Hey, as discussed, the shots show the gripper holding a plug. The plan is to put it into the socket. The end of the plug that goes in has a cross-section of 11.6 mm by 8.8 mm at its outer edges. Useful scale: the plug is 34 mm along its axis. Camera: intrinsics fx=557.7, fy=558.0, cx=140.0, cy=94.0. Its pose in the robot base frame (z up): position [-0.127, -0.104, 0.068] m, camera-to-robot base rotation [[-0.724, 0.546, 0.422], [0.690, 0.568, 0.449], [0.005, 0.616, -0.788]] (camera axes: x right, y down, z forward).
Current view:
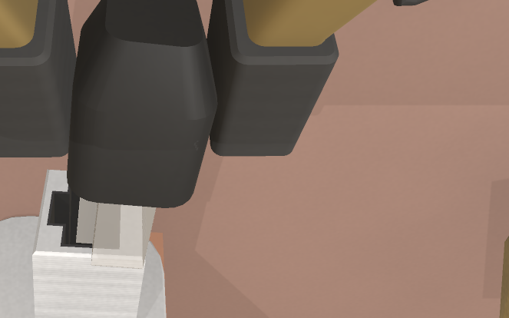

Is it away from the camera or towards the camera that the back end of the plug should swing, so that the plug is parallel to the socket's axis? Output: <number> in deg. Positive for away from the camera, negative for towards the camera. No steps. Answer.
0
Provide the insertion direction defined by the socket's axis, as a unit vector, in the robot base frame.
[0.75, 0.66, 0.00]
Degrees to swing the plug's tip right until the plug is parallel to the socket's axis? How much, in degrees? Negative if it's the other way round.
2
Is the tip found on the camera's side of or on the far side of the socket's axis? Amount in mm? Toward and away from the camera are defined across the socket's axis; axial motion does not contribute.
3.6 mm to the camera's side
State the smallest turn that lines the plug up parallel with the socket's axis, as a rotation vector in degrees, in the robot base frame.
[0, 0, 2]
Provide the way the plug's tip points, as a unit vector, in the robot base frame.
[0.78, 0.63, 0.00]
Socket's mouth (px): (93, 210)
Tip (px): (117, 231)
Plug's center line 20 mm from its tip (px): (135, 120)
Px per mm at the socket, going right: 7.1
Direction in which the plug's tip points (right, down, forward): [-0.13, 0.78, 0.61]
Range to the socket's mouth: 8.0 cm
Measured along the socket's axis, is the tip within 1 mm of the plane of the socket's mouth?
Yes
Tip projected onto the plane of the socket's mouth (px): (117, 232)
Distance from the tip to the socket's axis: 5.1 mm
